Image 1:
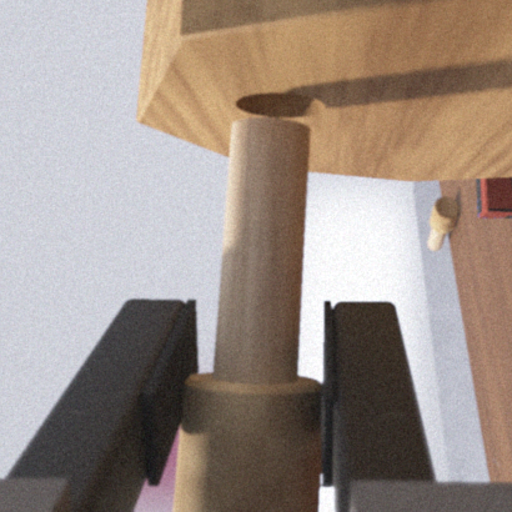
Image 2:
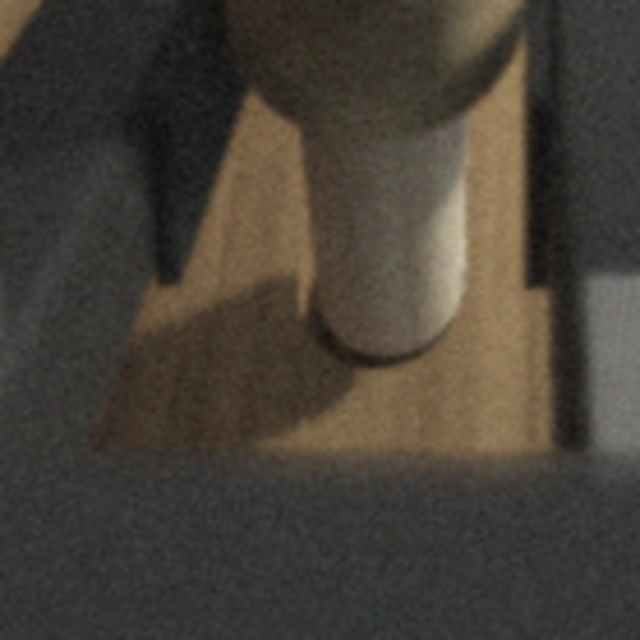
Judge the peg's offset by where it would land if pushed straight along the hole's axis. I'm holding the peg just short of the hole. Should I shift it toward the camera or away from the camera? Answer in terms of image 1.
I should shift it away from the camera.
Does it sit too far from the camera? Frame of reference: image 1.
No.
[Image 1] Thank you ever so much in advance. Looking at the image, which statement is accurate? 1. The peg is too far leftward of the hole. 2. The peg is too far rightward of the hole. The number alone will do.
1
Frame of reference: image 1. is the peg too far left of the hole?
yes
